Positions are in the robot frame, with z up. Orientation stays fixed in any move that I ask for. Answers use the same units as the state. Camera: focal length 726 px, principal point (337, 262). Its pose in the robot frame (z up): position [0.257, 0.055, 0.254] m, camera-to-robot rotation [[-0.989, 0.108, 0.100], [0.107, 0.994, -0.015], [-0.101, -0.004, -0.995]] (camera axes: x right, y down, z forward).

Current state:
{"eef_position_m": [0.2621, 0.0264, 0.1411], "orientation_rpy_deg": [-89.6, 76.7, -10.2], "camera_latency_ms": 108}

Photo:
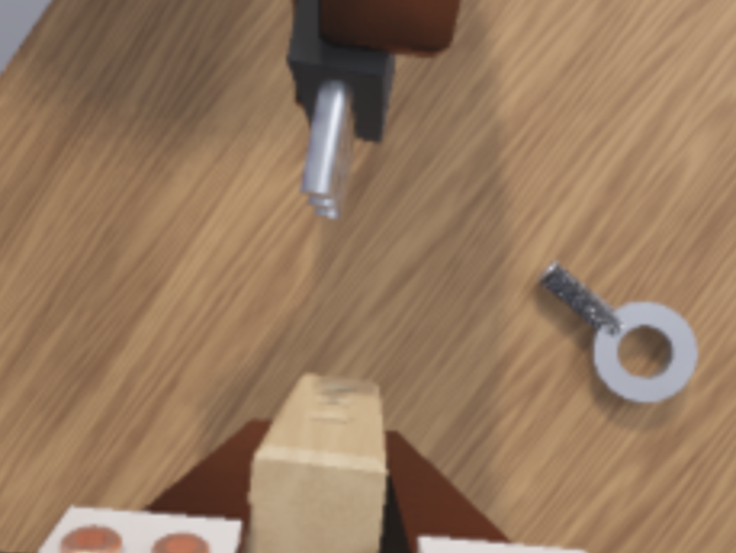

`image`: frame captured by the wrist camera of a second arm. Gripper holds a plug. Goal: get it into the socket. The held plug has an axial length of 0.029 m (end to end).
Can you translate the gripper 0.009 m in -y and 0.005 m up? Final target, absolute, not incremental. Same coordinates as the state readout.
[0.2621, 0.0174, 0.1461]
